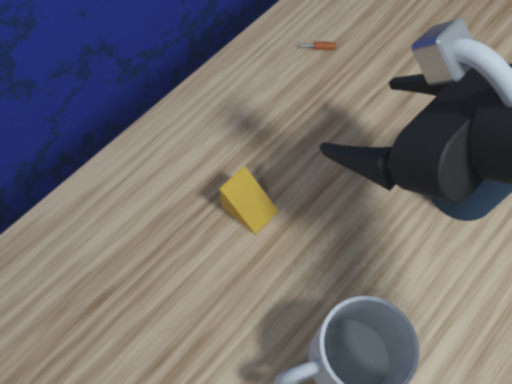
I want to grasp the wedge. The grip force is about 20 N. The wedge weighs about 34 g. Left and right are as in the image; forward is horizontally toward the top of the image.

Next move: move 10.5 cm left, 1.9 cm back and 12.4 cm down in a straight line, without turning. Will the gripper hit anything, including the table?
Yes
